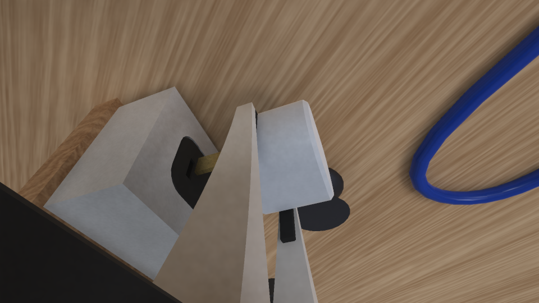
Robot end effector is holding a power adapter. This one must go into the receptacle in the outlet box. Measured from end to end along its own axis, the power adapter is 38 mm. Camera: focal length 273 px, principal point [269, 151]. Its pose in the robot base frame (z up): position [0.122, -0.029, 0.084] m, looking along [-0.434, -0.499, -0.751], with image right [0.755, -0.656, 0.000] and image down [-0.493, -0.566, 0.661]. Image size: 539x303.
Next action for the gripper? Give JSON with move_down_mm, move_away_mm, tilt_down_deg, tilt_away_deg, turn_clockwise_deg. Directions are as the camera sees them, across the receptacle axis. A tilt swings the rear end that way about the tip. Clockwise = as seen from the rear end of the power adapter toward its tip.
{"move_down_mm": 0.1, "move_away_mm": -0.1, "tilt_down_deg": 0, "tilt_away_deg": 0, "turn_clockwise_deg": 0}
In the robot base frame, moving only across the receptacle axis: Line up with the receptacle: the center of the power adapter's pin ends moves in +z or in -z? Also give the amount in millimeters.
0 mm
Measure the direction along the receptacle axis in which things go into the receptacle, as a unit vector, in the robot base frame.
[-0.94, 0.35, 0.00]
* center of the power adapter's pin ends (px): [206, 179]
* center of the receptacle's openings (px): [201, 181]
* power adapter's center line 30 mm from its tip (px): [295, 156]
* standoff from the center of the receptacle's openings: 2 mm
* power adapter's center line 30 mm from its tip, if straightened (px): [295, 155]
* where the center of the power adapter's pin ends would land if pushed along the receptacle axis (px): [201, 181]
